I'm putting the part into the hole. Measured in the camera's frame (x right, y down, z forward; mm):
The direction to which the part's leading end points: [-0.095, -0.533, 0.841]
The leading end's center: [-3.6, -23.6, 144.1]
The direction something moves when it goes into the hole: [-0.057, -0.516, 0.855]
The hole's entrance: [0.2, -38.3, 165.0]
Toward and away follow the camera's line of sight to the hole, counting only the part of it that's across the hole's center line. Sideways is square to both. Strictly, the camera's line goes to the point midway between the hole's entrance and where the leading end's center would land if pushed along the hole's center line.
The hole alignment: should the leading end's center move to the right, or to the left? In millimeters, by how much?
Right, 5 mm
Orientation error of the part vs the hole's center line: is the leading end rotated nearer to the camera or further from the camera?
Nearer
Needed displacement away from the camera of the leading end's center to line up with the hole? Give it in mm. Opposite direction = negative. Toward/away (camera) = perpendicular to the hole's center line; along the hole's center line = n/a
-1
